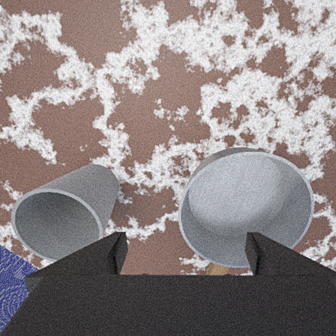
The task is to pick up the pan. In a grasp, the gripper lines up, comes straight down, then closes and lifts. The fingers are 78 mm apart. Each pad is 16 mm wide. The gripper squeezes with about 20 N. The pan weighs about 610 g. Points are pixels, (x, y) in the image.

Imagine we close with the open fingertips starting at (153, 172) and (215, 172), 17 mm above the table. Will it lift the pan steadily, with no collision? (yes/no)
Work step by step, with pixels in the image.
Way in: clear.
The fingers overlap it by 35 mm from their tips.
Width at the pads: 19 mm
Once gripped, the pads press on it about 20° from head-on.
Weight: about 610 g
Center of mass: (237, 205), 77 mm horizontally from the middle of where it's gripped
That's more twist than the pads can resist.
Answer: no
